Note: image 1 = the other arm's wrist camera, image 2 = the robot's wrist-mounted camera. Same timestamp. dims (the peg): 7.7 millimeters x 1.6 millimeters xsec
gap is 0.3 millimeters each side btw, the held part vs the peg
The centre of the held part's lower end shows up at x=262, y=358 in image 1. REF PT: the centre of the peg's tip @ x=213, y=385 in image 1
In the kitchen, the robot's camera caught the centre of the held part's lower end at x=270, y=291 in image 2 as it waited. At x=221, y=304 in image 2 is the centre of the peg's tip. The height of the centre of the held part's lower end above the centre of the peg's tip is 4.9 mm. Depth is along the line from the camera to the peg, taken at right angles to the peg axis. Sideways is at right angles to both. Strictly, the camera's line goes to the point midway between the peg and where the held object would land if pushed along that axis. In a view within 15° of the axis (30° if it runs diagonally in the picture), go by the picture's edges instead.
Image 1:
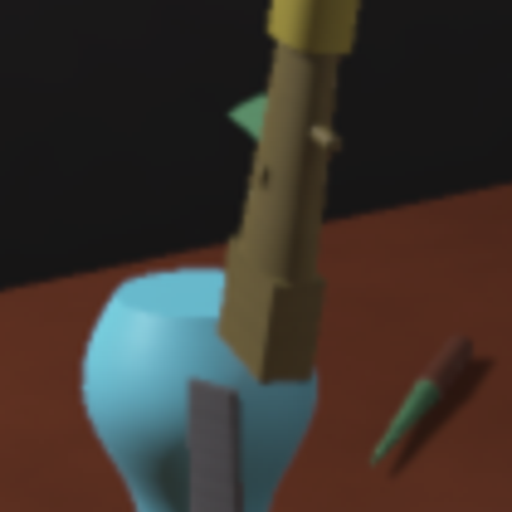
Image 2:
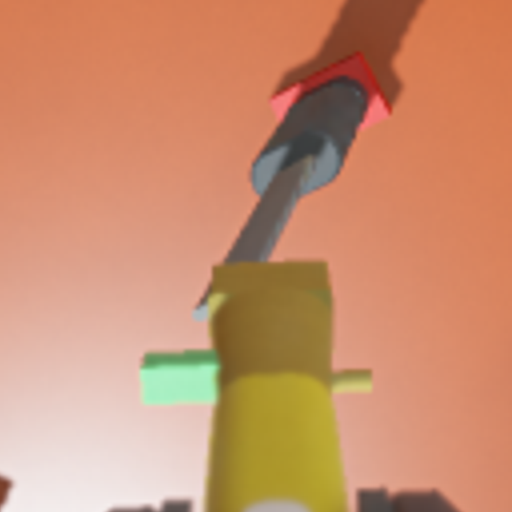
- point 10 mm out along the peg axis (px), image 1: x=210, y=303
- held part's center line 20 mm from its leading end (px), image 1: x=286, y=198
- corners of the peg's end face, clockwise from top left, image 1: x=184, y=380, x=193, y=377, x=242, y=390, x=233, y=394
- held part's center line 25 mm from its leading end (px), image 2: x=272, y=365
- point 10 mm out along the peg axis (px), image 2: x=202, y=339
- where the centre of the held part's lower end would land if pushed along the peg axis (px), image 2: x=278, y=275
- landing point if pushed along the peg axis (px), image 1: x=263, y=399

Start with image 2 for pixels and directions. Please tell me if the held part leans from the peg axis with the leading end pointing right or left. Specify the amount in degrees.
6.8 degrees left

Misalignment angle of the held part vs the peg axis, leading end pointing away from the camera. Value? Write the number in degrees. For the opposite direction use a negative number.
+9.7

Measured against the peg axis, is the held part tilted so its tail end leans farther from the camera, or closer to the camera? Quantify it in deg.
9.7 degrees closer

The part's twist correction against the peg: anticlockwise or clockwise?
The twist correction is anticlockwise.

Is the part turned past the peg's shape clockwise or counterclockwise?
clockwise

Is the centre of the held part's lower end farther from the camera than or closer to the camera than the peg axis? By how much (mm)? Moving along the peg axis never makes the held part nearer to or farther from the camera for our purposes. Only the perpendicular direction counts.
6.2 mm closer

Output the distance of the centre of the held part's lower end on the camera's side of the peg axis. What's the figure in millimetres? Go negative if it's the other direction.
+6.2

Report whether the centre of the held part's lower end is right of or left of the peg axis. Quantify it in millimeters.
4.3 mm right

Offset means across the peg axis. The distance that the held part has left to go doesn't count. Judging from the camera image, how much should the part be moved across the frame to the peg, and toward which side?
4.3 mm toward the left

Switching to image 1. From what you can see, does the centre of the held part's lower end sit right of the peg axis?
yes
